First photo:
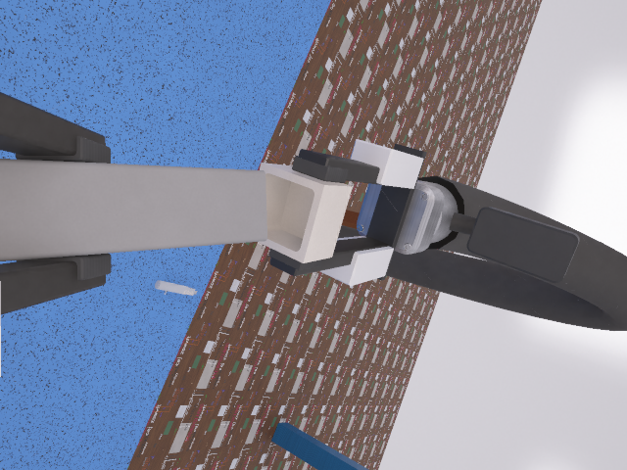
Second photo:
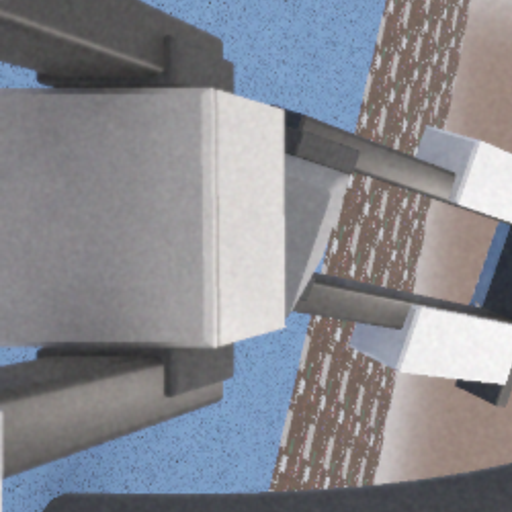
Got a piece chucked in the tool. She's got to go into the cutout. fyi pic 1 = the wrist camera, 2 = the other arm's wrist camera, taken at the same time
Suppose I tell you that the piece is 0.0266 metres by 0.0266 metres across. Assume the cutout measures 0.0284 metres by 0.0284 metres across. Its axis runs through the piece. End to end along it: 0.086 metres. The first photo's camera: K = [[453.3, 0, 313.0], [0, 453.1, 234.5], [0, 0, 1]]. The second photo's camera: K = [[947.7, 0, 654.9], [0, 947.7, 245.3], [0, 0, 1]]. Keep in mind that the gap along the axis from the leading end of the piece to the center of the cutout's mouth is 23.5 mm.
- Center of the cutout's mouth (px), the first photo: [281, 211]
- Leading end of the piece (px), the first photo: [247, 206]
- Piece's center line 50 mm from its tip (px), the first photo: [116, 208]
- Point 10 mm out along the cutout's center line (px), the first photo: [267, 212]
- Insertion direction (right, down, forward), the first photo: [0.54, -0.06, 0.84]
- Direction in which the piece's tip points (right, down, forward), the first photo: [0.75, -0.06, 0.65]
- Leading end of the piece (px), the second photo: [238, 233]
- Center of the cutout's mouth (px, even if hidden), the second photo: [175, 218]
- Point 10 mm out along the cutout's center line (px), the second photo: [204, 219]
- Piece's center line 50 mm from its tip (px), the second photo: [271, 212]
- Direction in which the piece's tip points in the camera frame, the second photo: [0.27, 0.11, -0.96]
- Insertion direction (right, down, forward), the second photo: [0.00, 0.02, -1.00]
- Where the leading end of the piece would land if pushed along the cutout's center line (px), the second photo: [174, 235]
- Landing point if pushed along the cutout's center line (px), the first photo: [282, 205]
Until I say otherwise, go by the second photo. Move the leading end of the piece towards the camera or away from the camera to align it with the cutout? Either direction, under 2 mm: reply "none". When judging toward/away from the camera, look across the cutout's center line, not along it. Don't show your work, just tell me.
none
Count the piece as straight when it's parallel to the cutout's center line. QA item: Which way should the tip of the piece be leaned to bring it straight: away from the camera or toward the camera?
The tip should be leaned 15° away from the camera.
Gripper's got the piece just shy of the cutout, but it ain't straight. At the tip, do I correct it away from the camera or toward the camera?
Away
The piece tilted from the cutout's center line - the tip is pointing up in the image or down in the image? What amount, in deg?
Down, 5 deg
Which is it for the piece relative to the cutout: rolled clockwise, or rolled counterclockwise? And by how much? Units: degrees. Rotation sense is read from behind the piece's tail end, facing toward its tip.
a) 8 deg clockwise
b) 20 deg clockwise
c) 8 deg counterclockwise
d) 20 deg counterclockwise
d
